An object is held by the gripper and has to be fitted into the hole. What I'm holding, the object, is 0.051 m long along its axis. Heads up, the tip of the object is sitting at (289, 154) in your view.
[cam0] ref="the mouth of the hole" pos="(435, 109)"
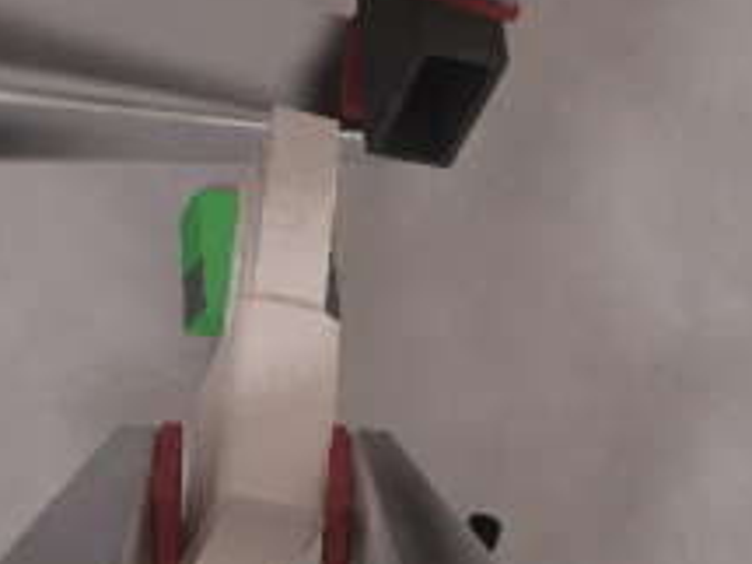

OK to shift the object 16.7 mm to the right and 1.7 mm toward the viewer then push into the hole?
No. Swing the object's tail end 5 degrees to the right, pivoting on its tip. Then make that move, and slide it straight in.

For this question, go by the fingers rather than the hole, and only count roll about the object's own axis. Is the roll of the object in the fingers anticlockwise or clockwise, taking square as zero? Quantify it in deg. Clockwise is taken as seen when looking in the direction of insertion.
15 degrees clockwise

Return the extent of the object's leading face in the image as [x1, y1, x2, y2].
[241, 104, 340, 201]

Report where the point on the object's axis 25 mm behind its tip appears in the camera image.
(270, 335)

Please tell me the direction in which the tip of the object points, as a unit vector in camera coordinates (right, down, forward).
[0.09, -0.80, 0.59]

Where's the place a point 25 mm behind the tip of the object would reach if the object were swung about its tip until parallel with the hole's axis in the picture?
(292, 337)

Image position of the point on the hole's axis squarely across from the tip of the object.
(438, 136)

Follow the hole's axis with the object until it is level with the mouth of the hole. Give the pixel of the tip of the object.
(289, 127)
